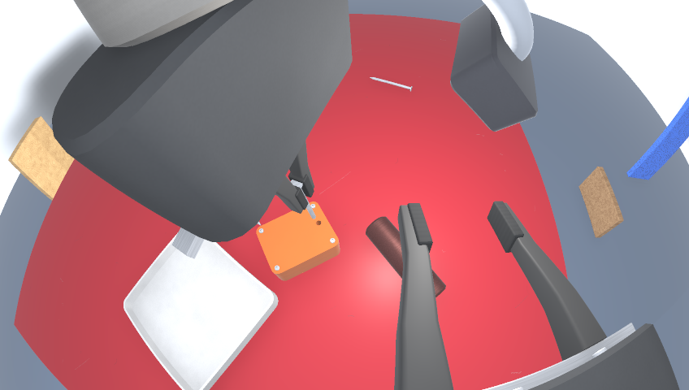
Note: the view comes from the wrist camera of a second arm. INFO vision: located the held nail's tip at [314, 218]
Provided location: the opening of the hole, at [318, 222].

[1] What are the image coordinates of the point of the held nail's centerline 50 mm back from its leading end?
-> [302, 196]

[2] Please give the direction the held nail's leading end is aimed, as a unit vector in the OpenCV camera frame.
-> [0.07, 0.44, 0.89]

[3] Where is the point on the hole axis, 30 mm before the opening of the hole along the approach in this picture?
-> [314, 207]

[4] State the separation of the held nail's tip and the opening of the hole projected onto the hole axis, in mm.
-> 10.4 mm

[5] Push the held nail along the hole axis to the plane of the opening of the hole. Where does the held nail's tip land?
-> [316, 223]

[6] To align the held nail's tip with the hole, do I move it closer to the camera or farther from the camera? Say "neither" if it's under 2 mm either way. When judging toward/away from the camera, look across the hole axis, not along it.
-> neither

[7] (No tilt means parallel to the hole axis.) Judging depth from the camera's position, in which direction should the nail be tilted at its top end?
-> Away from the camera's position

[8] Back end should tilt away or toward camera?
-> away

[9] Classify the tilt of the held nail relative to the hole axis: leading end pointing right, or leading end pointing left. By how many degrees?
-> right, 4.3°

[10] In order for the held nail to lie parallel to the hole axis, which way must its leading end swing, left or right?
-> left
